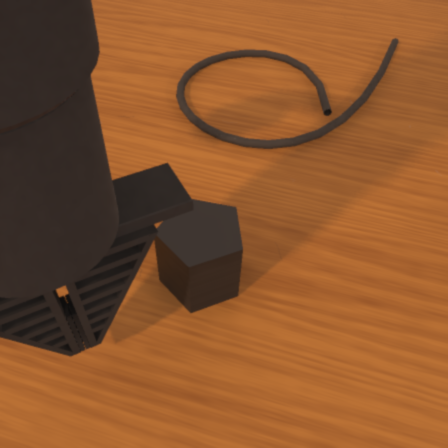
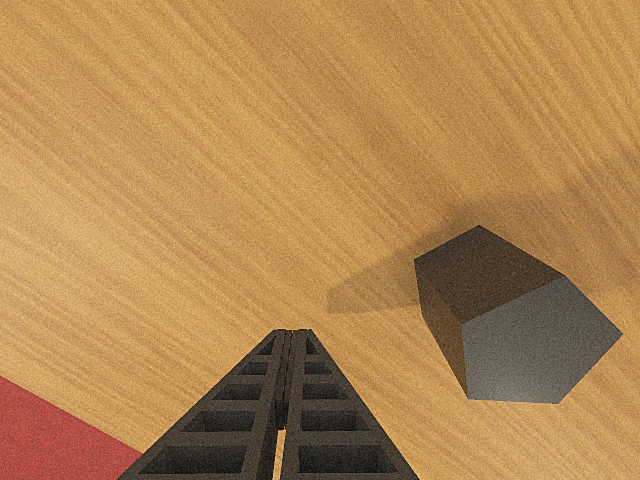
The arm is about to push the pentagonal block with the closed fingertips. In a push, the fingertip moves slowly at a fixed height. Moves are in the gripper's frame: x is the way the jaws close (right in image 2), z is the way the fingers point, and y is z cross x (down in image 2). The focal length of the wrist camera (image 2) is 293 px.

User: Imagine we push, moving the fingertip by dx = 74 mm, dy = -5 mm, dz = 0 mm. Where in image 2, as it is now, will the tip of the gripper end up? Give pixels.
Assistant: (491, 329)

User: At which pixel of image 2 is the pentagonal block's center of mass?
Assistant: (492, 308)

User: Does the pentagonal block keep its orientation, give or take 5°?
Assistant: No.
